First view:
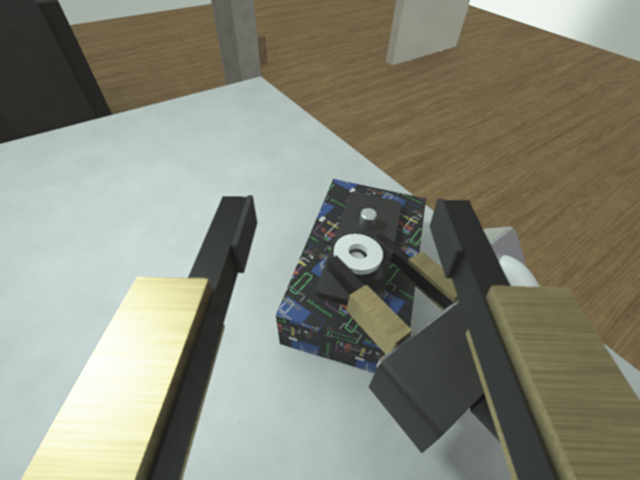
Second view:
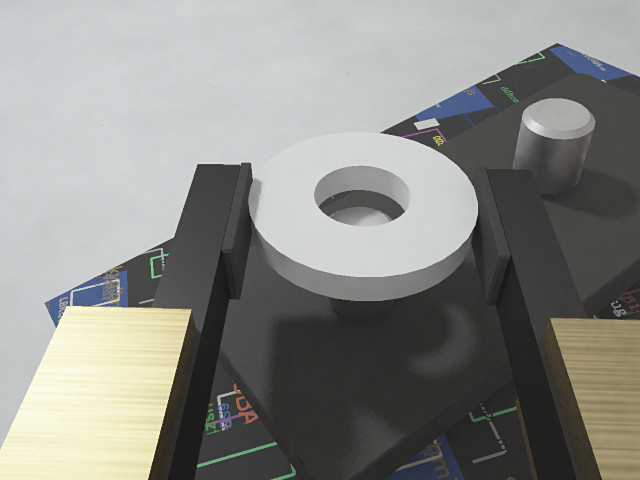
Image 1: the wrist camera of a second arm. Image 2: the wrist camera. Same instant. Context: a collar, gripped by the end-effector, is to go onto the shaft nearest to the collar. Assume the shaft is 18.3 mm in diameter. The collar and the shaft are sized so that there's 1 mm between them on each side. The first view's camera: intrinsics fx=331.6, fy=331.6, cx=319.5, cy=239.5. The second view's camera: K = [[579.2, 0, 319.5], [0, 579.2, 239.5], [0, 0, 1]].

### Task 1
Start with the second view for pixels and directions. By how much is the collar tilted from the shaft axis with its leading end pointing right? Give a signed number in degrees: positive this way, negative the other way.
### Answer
-4.7
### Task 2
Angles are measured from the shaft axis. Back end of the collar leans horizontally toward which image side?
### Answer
Right
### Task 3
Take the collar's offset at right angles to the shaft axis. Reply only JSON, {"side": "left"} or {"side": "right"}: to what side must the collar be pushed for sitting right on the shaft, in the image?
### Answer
{"side": "left"}
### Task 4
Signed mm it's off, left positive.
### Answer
-1 mm
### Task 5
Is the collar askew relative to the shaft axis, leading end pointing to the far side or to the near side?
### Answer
Near side
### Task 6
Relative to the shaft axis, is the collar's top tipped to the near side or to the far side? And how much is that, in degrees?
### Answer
Far side, 2.2°
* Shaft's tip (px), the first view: (356, 258)
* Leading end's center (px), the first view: (357, 255)
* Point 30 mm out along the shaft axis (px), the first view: (360, 238)
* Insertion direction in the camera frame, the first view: [-0.03, 0.65, 0.76]
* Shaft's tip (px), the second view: (357, 229)
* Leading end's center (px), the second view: (360, 218)
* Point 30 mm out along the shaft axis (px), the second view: (350, 114)
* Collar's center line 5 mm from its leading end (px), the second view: (361, 201)
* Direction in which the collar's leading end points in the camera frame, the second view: [0.01, 0.73, 0.68]
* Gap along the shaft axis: 3 mm
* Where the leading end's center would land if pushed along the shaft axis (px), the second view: (361, 229)
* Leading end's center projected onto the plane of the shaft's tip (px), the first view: (357, 257)
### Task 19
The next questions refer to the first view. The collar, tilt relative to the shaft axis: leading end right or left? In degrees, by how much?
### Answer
Left, 1.3°
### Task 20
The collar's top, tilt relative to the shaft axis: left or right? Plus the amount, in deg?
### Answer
Right, 1.3°
